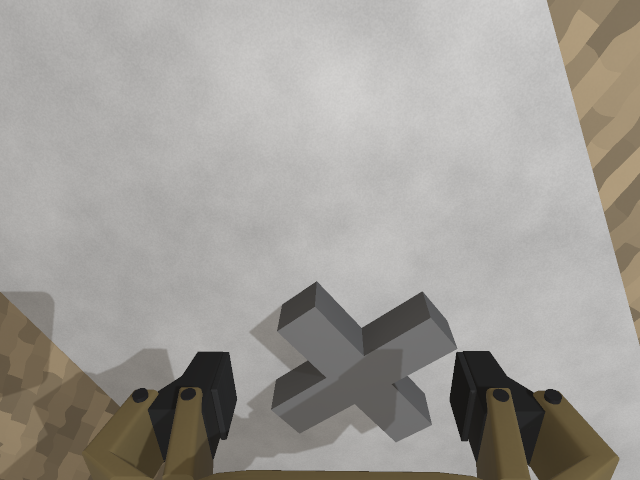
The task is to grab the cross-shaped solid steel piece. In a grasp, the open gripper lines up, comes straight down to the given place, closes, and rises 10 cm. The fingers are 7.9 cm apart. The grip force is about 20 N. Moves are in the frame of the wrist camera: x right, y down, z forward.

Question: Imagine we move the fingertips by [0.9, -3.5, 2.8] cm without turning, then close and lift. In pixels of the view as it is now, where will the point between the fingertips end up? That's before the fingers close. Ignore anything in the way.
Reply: [360, 274]

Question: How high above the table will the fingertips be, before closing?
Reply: 0.9 cm

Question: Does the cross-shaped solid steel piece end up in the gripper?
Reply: No.

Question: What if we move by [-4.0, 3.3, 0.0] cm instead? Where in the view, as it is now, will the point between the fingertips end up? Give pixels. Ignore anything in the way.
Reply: [230, 465]

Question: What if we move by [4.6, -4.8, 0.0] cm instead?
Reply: [468, 244]

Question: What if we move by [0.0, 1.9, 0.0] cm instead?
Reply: [341, 429]

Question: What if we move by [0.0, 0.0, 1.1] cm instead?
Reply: [340, 367]
